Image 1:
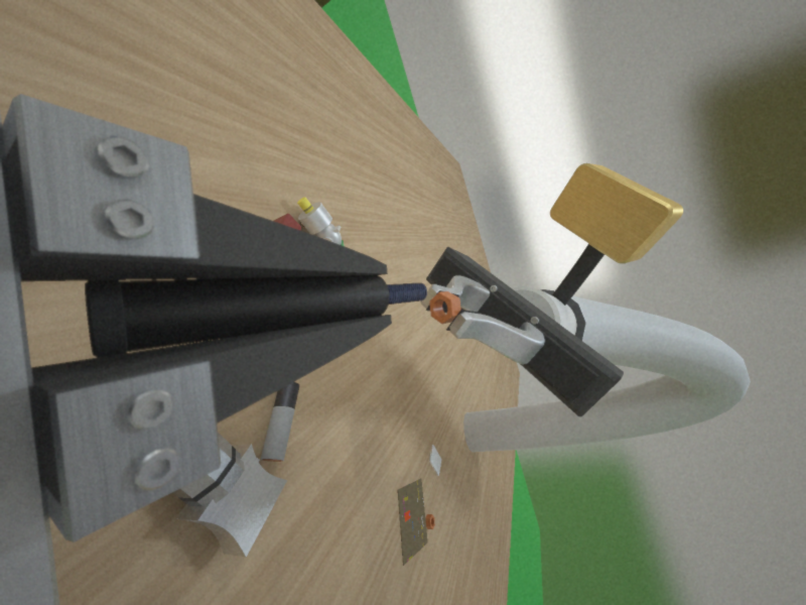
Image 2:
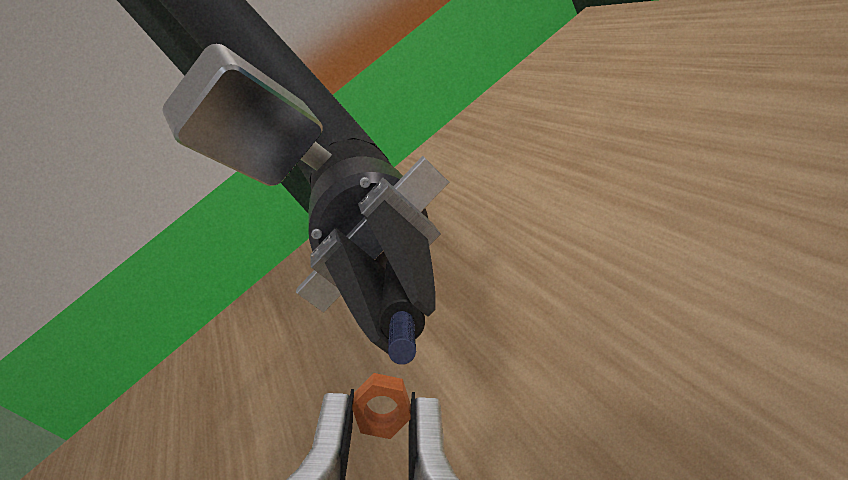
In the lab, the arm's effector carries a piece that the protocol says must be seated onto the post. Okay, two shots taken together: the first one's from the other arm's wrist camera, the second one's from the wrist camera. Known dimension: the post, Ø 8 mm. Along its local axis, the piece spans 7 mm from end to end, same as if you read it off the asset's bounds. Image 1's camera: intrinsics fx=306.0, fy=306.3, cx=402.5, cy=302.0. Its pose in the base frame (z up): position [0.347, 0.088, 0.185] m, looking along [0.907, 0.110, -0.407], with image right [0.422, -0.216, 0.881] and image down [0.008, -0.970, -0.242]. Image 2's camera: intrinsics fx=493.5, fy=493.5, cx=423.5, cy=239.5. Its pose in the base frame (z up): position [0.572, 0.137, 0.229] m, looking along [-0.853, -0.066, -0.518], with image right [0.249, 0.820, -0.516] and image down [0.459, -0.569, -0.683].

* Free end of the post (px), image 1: [420, 291]
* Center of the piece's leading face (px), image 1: [440, 308]
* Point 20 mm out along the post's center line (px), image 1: [449, 289]
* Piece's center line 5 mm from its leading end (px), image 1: [447, 307]
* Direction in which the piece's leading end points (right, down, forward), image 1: [-0.71, 0.09, -0.69]
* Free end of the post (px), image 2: [402, 352]
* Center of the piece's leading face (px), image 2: [382, 398]
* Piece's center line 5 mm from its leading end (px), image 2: [381, 408]
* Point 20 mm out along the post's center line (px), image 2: [402, 385]
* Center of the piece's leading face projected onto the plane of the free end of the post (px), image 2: [384, 374]
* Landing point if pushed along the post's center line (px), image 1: [420, 311]

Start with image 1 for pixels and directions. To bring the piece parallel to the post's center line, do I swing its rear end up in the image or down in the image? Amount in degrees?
Down, 0.5°

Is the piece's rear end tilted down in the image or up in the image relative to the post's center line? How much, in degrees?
Up, 0.5°

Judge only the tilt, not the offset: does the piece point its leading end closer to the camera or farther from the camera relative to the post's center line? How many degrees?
Farther, 0.1°

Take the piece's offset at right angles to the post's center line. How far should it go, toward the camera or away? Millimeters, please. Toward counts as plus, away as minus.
+1.4 mm

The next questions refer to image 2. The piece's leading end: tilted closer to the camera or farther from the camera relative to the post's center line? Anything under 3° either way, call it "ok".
ok
